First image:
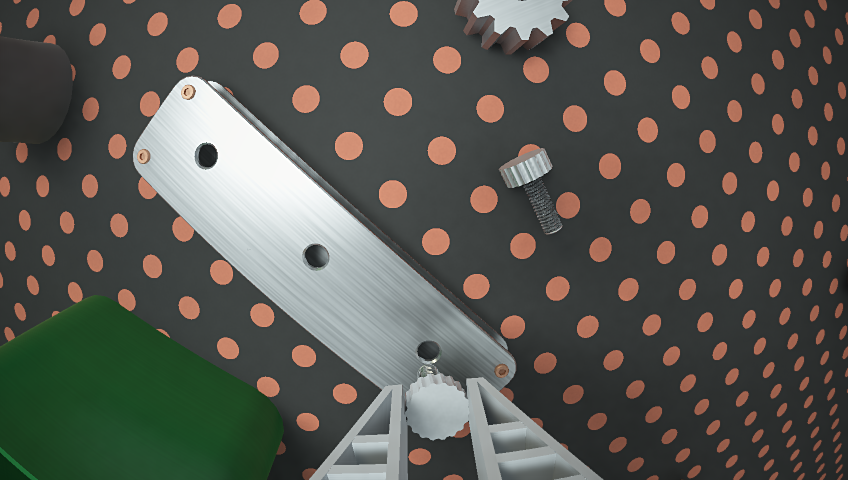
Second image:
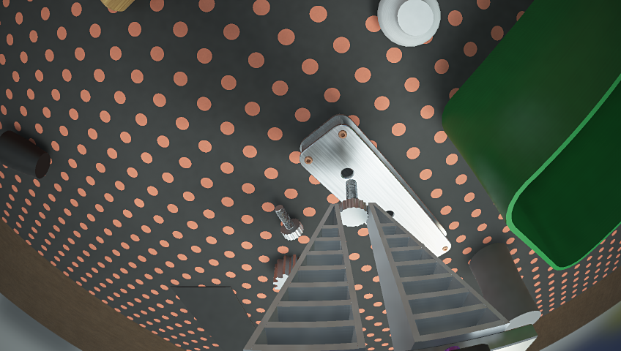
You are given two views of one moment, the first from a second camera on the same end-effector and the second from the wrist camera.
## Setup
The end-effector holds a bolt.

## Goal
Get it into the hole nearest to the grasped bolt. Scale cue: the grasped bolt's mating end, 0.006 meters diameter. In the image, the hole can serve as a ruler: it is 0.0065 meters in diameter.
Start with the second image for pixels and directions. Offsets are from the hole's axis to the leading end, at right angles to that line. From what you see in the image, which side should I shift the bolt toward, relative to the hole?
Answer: The left
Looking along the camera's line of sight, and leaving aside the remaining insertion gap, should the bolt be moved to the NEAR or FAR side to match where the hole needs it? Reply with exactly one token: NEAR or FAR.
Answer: FAR
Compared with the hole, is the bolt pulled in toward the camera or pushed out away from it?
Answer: Pulled in
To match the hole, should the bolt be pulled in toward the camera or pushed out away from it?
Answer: Pushed out
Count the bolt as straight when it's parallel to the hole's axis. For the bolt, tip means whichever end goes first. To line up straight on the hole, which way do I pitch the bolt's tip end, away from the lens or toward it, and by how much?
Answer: Away from the lens, 7°
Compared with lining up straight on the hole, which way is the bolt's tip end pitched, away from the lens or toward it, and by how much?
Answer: Toward the lens, 7°
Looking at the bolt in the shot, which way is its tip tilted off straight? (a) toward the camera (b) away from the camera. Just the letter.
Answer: a
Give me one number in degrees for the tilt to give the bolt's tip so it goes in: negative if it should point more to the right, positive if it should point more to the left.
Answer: +4°
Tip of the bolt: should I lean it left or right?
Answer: Left.
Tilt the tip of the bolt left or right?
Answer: Left
